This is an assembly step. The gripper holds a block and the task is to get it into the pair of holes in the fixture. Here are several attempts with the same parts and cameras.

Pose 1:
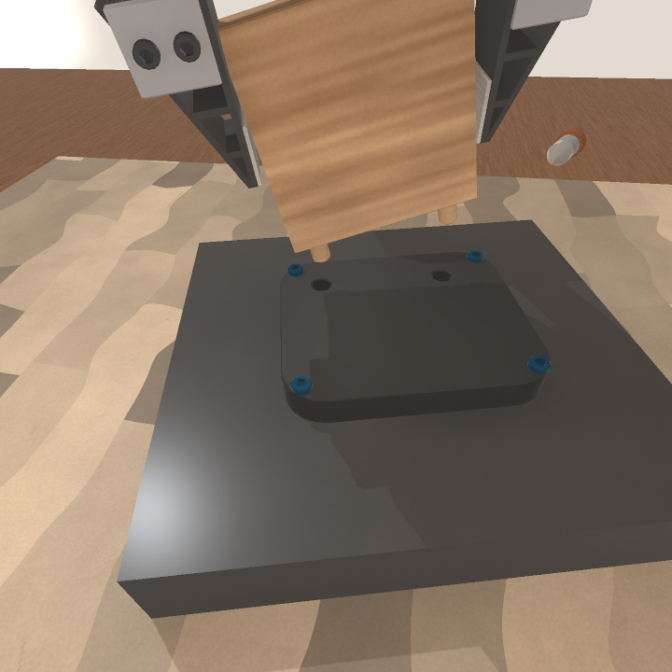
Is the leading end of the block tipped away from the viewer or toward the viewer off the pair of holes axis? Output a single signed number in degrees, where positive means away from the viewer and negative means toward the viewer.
5
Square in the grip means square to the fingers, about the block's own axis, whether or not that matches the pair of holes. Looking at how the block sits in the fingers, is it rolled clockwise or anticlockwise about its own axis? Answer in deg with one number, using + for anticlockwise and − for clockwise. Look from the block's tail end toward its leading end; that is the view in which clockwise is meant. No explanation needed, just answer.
0
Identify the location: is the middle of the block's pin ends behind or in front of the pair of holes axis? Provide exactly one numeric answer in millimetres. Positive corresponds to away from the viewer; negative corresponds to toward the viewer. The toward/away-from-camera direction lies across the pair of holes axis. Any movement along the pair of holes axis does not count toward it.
0
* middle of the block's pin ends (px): (384, 239)
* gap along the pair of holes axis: 16 mm

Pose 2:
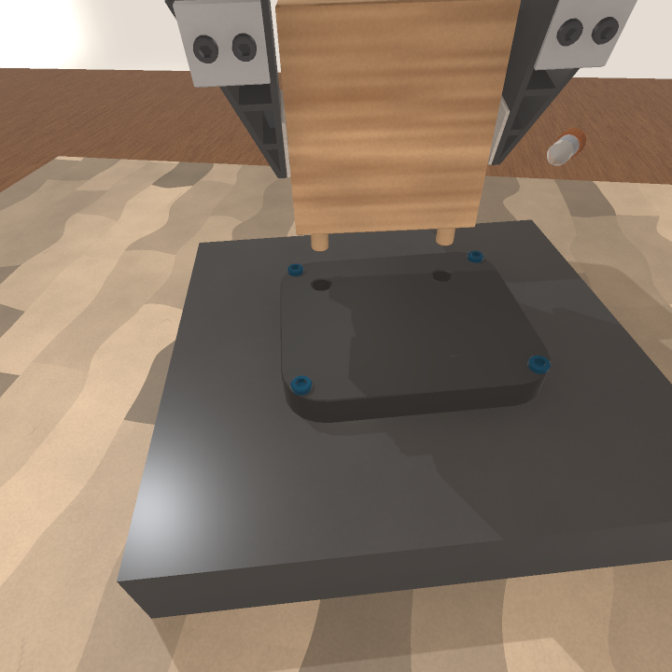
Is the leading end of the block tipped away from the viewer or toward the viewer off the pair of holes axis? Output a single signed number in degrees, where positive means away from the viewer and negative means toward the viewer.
0
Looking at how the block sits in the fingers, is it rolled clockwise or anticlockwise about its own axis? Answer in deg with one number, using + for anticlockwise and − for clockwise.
-3
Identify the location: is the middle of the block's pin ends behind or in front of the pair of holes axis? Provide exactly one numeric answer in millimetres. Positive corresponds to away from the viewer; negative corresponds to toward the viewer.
5
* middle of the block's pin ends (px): (382, 245)
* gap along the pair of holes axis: 10 mm

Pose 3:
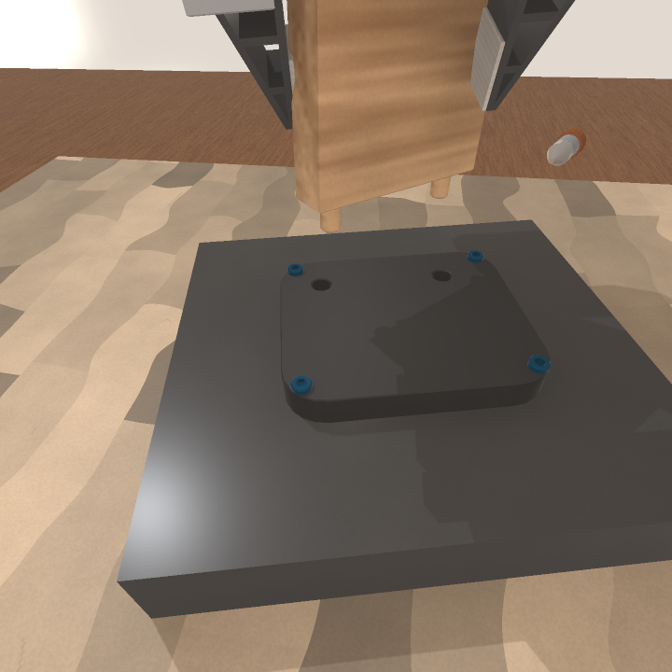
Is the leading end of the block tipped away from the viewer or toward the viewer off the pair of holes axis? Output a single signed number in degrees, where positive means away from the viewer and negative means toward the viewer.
-3
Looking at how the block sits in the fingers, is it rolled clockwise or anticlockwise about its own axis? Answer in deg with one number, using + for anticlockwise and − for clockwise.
30
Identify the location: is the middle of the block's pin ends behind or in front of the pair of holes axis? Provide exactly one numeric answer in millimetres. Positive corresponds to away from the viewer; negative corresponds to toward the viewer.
-3
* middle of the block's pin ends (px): (388, 211)
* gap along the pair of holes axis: 27 mm

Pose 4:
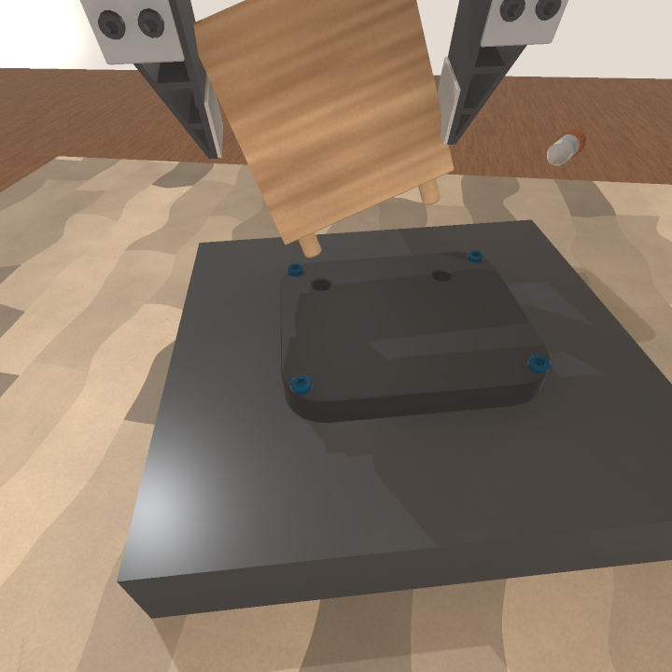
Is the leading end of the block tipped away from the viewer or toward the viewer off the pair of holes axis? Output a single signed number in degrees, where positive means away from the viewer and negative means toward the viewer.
-8
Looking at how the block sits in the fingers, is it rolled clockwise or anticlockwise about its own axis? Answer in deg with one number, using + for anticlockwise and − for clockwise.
8
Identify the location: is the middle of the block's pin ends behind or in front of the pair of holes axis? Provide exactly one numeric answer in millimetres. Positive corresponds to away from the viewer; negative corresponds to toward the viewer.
4
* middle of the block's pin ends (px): (373, 228)
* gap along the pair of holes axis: 17 mm

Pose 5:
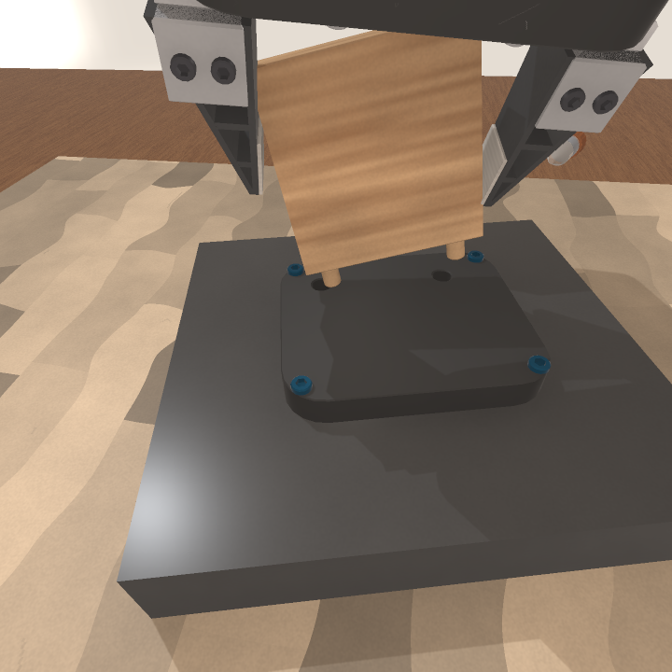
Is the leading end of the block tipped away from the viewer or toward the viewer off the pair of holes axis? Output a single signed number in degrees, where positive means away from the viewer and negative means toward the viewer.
-2
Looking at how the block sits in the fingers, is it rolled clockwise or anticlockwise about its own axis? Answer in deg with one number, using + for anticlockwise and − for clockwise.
-1
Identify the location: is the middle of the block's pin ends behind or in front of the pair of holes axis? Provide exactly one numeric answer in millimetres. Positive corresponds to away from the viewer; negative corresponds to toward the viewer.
0
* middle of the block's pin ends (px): (393, 270)
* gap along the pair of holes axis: 4 mm

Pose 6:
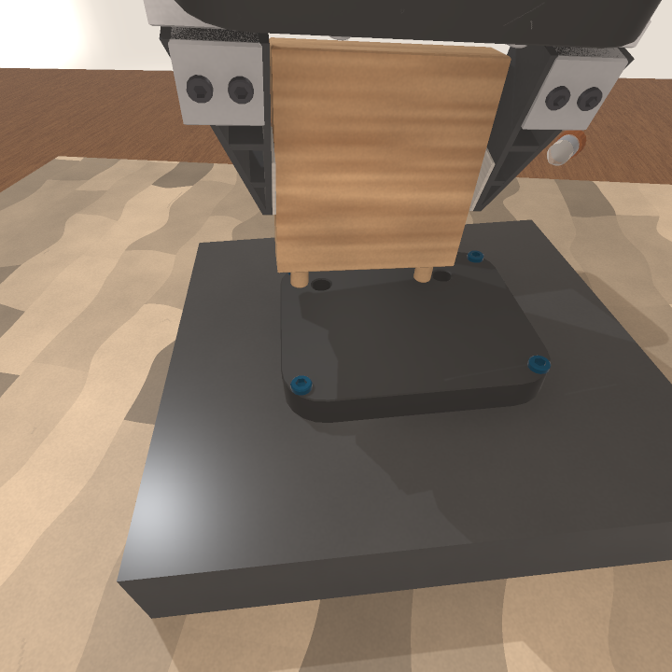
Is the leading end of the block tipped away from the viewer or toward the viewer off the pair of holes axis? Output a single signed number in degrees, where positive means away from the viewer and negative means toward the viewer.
-1
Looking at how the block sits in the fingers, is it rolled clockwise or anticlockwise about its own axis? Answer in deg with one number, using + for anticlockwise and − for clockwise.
0
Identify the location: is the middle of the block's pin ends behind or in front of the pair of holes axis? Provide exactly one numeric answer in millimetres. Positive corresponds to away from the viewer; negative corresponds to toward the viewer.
-4
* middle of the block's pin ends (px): (361, 281)
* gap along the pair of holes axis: 2 mm

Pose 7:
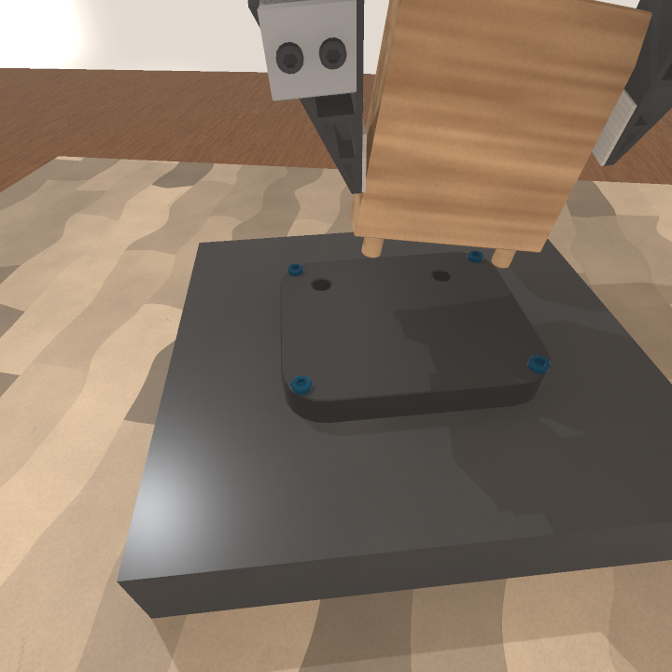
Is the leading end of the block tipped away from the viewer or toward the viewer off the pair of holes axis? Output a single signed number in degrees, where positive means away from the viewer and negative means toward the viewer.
-3
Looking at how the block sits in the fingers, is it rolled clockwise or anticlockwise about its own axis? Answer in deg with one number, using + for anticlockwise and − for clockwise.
0
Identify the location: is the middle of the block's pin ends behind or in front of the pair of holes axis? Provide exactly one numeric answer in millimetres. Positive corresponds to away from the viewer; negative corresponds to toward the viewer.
-6
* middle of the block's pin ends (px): (436, 259)
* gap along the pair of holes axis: 14 mm

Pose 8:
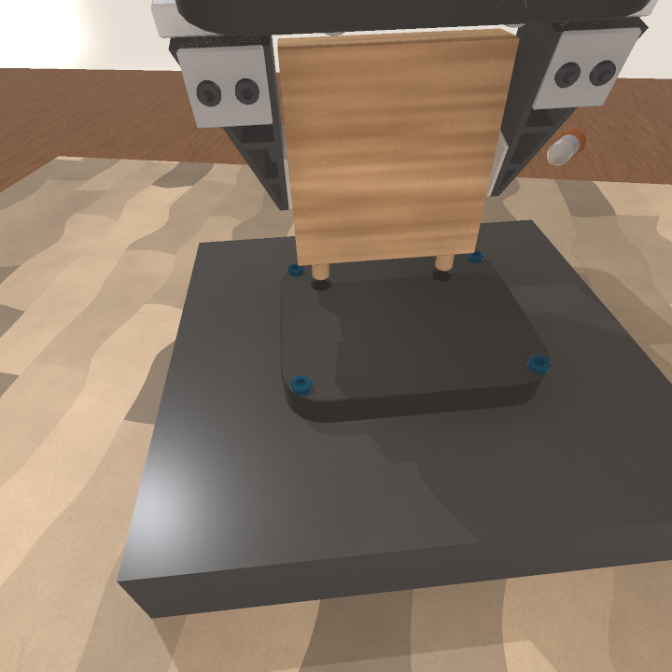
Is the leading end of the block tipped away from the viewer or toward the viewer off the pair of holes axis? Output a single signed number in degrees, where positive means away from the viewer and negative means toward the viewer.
0
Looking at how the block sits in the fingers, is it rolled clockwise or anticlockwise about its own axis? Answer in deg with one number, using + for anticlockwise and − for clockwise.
0
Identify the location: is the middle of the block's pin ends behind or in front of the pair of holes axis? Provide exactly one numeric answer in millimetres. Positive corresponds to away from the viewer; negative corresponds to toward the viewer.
0
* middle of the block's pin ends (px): (382, 271)
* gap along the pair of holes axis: 3 mm
